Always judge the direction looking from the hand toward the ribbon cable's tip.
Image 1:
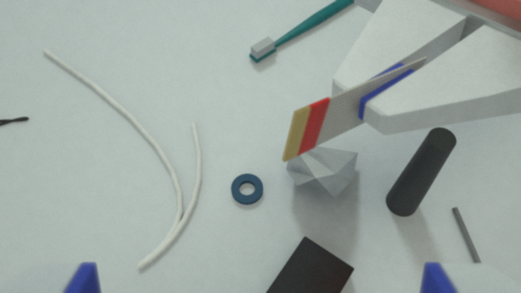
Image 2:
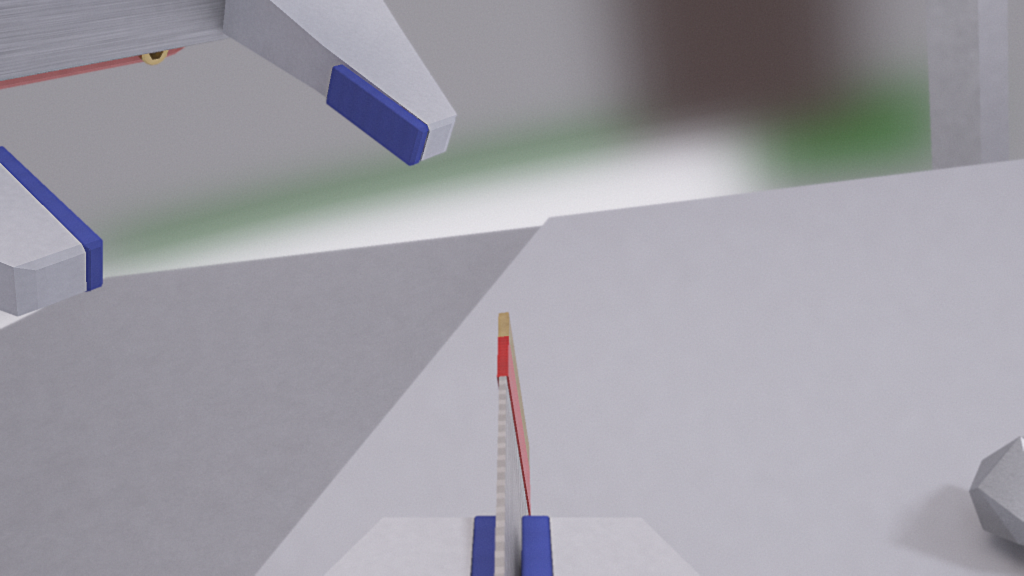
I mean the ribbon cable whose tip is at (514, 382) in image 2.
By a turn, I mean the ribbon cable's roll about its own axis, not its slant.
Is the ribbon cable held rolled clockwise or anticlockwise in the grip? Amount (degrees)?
anticlockwise, 7°

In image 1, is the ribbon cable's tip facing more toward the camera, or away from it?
toward

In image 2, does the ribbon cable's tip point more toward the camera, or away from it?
away
